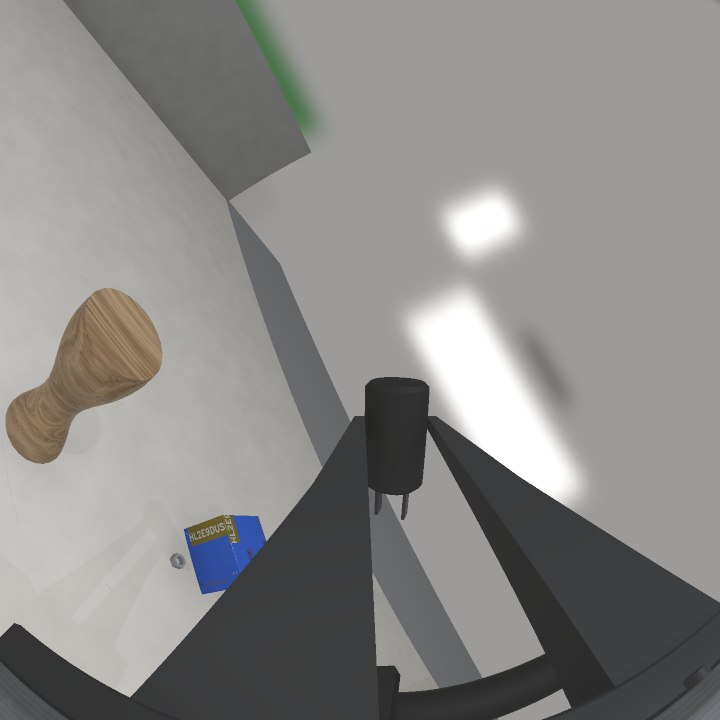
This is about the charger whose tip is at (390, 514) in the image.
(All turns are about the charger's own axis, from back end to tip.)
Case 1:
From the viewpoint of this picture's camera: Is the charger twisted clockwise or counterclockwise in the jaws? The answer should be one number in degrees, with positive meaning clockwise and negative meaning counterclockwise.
+21

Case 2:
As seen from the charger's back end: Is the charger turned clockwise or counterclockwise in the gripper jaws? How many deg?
Clockwise, 21°

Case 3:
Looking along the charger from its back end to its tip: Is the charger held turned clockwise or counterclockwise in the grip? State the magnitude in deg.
Clockwise, 21°

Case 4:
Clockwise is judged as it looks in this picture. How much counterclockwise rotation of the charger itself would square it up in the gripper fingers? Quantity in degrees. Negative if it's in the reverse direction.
+21
